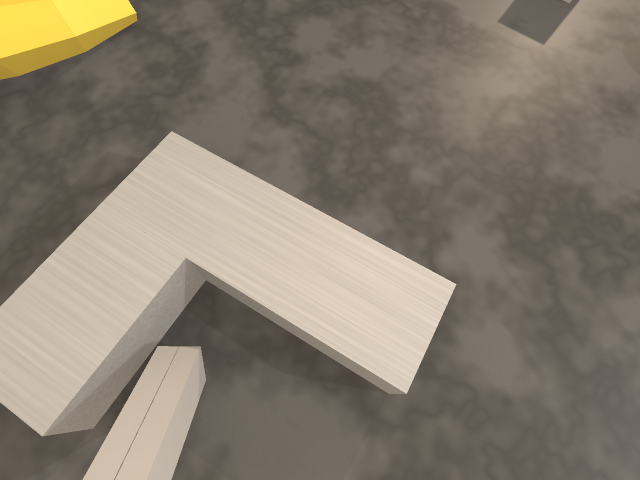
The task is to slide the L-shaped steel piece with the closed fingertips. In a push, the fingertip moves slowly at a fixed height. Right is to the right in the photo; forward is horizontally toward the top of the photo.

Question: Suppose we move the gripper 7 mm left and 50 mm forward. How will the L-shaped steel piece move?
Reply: It slides, and turns clockwise by about 35° (seen from above).
